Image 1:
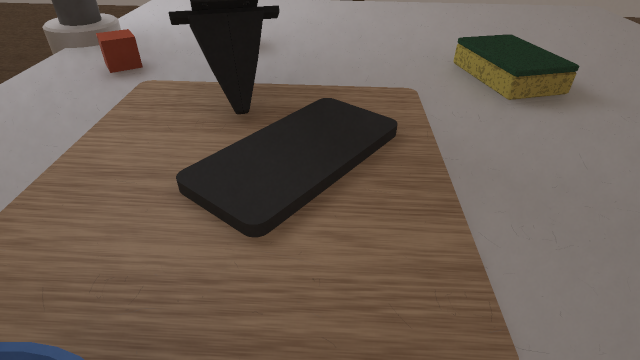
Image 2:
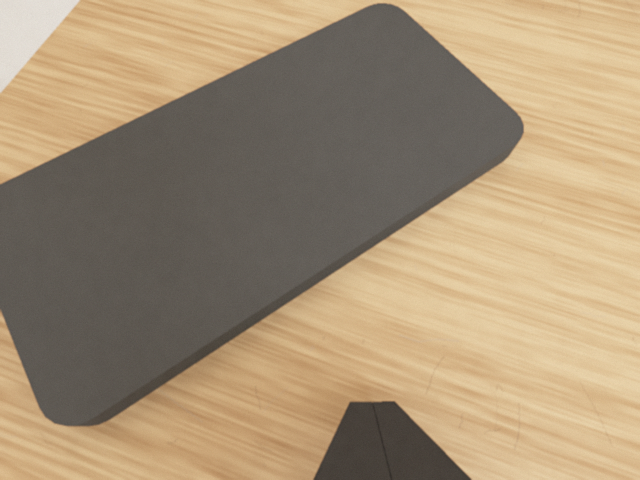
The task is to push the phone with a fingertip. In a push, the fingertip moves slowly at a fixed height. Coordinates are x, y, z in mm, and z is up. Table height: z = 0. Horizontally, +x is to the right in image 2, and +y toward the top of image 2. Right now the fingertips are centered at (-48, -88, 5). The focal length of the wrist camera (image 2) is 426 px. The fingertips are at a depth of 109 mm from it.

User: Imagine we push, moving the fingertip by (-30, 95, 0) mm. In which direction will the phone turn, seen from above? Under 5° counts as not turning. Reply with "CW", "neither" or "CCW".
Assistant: CCW

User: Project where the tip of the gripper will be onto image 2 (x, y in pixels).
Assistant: (271, 123)
